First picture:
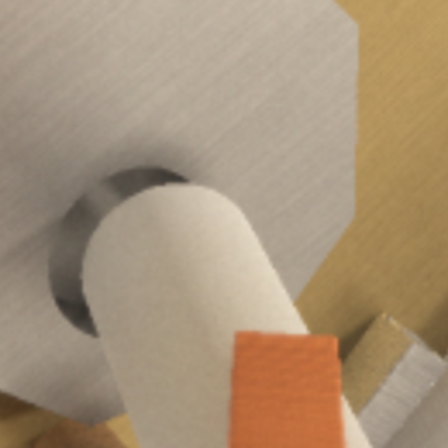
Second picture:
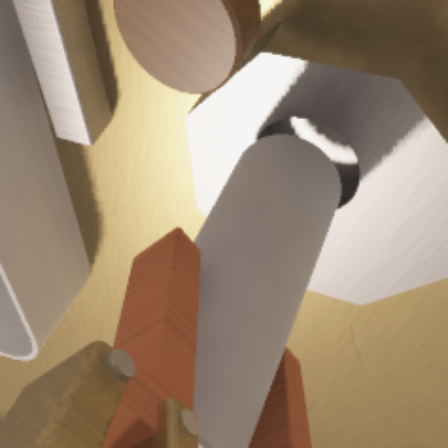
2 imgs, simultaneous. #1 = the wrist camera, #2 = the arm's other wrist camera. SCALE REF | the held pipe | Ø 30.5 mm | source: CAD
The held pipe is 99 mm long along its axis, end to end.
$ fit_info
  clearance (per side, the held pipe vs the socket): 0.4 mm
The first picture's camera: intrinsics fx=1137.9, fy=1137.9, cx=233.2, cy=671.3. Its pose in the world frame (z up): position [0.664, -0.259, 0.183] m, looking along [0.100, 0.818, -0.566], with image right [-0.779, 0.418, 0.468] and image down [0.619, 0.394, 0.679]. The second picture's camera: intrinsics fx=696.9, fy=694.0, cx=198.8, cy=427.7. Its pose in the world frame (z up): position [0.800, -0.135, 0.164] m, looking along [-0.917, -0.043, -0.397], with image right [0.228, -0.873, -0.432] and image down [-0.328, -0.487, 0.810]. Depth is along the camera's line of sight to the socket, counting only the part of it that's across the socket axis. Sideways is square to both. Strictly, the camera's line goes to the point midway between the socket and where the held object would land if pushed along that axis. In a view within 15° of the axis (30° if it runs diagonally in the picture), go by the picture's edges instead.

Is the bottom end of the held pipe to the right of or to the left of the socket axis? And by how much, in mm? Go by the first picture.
Right, 3.3 mm

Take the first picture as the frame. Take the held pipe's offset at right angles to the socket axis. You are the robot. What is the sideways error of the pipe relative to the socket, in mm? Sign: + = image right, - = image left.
+3.3 mm

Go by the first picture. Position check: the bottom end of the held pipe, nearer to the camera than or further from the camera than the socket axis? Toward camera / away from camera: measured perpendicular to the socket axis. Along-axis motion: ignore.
Further

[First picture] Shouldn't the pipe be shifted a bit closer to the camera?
Yes

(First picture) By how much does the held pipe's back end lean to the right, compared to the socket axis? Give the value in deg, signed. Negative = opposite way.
-11
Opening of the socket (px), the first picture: (133, 258)
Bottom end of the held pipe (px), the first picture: (169, 269)
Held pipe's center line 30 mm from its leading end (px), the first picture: (218, 376)
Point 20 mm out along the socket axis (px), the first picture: (185, 316)
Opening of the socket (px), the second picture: (305, 168)
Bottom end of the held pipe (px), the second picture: (286, 186)
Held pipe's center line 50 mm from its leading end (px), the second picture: (232, 304)
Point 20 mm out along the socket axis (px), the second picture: (277, 217)
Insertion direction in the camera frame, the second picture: [0.43, -0.81, 0.40]
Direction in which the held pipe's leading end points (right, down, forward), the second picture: [0.33, -0.76, 0.56]
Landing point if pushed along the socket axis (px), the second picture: (294, 172)
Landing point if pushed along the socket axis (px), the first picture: (155, 253)
